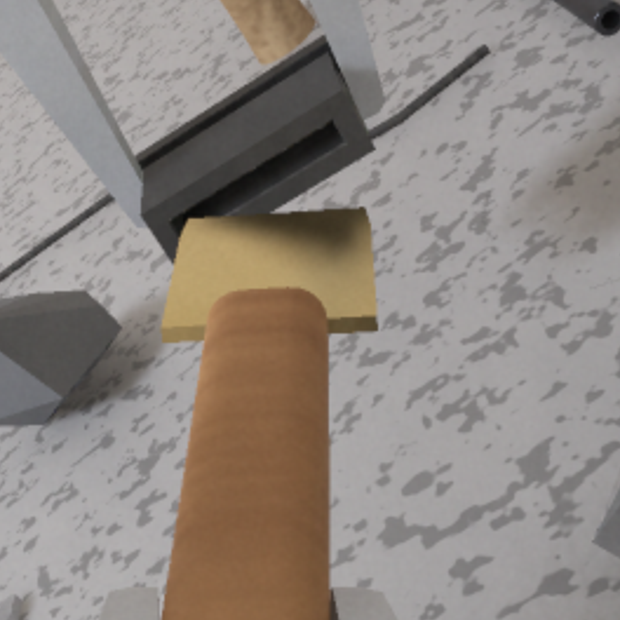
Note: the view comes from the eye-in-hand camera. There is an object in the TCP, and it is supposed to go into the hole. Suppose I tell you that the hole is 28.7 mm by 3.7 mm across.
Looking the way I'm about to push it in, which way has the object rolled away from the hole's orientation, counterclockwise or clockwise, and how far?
Clockwise, 27°.
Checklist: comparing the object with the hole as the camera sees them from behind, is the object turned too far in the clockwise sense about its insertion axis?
Yes
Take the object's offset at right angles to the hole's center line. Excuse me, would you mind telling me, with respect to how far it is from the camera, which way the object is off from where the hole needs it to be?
Too far from the camera
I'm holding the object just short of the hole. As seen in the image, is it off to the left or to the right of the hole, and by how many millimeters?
To the right, 2.2 mm
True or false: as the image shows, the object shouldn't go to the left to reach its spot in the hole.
False
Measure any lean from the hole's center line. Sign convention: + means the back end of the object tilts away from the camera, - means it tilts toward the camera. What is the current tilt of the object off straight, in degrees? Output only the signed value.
+2
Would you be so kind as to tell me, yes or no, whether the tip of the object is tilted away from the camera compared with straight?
No
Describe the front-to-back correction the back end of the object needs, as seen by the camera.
Leaning toward the camera
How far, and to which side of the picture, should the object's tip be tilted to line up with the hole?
5° to the left
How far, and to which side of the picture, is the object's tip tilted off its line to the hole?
5° to the right
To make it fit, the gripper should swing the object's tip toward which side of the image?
Left
